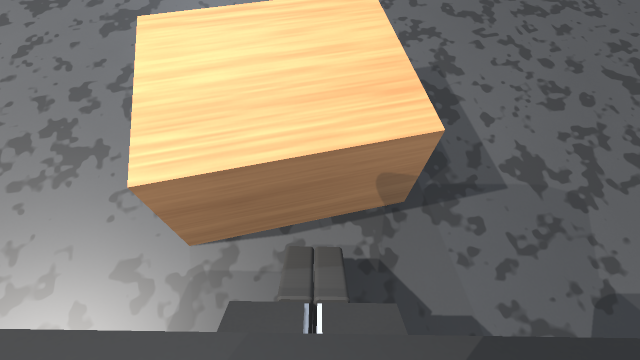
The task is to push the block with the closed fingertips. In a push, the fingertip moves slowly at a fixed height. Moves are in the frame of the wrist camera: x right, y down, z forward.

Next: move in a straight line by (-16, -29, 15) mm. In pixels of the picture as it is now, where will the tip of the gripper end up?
(270, 182)

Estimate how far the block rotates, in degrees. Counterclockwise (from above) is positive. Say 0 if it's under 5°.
-15
